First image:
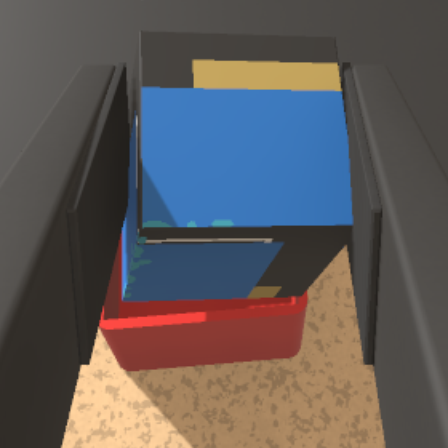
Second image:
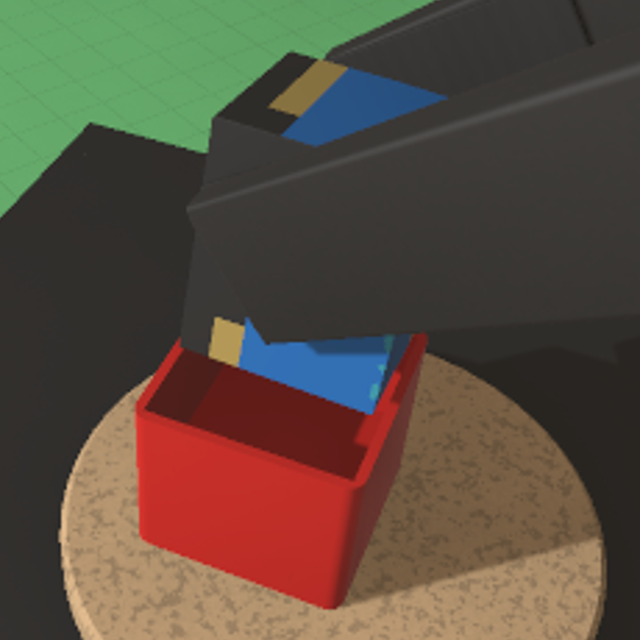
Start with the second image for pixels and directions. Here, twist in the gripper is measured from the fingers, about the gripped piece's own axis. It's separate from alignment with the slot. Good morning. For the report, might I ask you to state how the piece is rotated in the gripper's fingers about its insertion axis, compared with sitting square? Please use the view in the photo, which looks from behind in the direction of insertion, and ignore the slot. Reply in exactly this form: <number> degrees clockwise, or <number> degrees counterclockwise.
4 degrees counterclockwise
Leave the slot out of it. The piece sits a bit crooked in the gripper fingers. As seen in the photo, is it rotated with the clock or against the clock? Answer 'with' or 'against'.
against
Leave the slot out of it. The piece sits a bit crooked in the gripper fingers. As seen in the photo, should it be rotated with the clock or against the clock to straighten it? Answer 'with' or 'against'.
with
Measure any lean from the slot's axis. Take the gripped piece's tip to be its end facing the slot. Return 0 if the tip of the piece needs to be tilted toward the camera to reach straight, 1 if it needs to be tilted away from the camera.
1
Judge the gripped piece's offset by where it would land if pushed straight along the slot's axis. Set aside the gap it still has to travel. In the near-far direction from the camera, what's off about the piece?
It's too far from the camera.
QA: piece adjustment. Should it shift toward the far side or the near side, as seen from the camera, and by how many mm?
Near side, 1.4 mm
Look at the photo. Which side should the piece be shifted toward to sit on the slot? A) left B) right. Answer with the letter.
A
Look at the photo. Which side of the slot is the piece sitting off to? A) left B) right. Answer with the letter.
B
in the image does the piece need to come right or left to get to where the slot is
left
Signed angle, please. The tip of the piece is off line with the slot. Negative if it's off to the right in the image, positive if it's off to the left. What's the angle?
5°
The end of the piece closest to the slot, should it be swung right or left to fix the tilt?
It should be swung right.
